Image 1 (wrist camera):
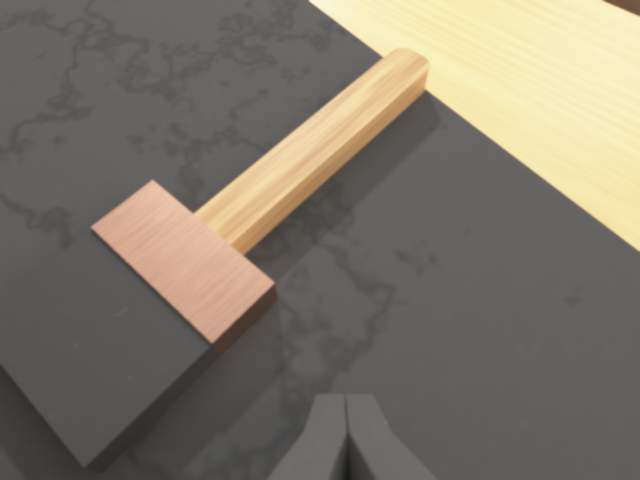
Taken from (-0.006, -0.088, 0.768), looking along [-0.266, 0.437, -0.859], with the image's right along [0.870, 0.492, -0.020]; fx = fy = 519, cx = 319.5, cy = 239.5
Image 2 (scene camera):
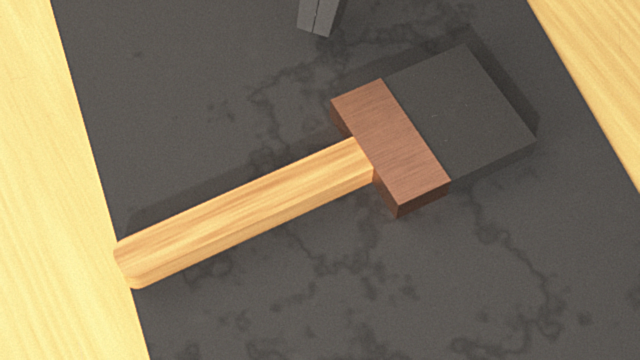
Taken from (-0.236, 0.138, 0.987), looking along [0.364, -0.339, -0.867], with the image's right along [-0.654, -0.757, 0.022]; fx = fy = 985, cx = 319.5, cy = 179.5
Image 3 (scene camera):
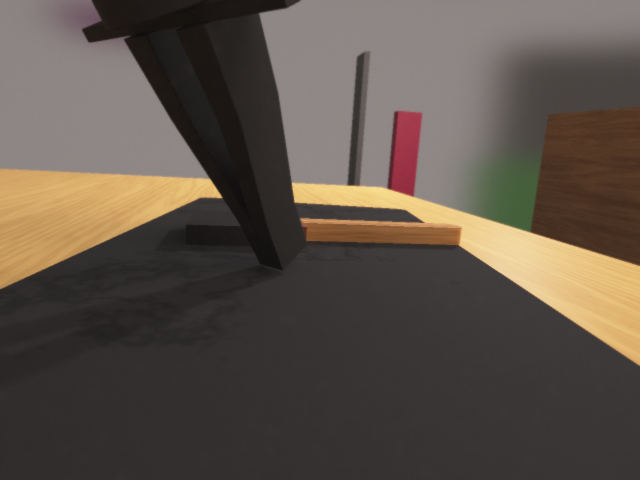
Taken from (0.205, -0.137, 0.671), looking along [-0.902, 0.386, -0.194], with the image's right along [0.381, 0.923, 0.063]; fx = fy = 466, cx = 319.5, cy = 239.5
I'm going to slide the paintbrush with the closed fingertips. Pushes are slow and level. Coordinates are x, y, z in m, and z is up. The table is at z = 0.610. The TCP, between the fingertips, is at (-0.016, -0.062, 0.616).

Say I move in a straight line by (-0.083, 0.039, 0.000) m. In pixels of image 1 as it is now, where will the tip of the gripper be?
(190, 211)

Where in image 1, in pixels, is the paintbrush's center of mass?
(209, 242)

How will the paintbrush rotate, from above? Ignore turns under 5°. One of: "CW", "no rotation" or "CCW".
no rotation

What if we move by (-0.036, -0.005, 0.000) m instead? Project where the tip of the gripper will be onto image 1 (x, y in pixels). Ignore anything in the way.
(227, 385)
